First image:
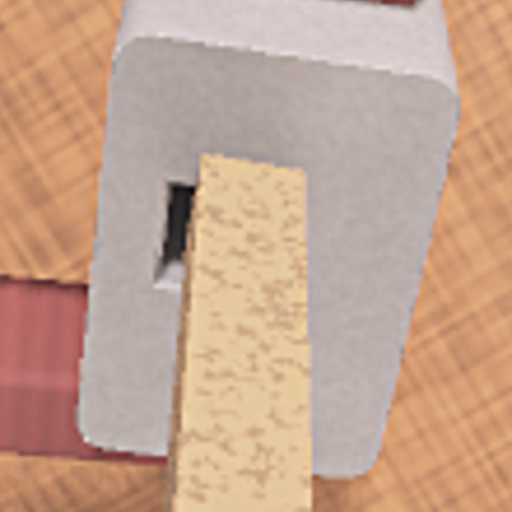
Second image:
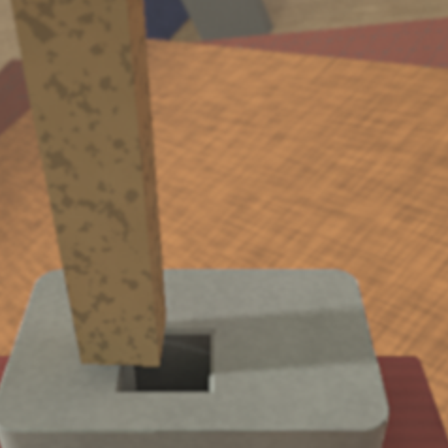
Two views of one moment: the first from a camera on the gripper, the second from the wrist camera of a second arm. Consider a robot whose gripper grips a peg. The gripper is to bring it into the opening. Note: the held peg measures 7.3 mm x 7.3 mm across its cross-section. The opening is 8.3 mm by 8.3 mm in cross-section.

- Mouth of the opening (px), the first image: (220, 243)
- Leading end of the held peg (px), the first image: (244, 206)
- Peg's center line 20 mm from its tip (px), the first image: (238, 365)
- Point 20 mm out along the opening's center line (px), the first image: (212, 402)
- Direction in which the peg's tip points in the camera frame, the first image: [-0.02, -0.62, 0.79]
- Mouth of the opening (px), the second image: (167, 359)
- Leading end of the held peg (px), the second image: (125, 340)
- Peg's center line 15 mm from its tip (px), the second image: (107, 203)
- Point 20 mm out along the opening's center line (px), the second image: (153, 169)
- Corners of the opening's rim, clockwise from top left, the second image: (129, 331), (211, 331), (209, 389), (120, 389)
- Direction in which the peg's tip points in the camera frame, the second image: [0.00, 0.74, 0.67]
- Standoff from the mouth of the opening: 1 mm
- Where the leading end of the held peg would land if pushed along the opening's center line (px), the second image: (127, 351)
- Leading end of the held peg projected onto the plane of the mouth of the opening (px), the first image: (244, 197)

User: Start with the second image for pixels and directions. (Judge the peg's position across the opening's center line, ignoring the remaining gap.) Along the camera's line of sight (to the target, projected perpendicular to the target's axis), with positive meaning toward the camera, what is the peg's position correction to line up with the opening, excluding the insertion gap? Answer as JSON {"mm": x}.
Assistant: {"mm": 2}

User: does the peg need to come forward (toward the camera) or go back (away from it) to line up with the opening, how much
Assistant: forward, 2 mm

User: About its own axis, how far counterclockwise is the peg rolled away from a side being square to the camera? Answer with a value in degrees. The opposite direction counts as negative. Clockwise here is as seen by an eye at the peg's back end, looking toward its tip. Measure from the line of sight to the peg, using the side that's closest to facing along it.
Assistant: -13

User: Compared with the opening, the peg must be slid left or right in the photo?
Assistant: Right

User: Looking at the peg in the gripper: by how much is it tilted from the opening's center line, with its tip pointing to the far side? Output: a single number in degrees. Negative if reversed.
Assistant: 0

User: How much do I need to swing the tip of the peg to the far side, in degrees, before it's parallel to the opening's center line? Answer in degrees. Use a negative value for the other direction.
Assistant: 0

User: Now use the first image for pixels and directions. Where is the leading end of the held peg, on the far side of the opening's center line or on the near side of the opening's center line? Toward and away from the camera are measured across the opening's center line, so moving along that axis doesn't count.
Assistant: Near side

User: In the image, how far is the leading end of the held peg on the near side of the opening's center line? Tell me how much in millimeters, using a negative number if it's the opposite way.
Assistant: 4
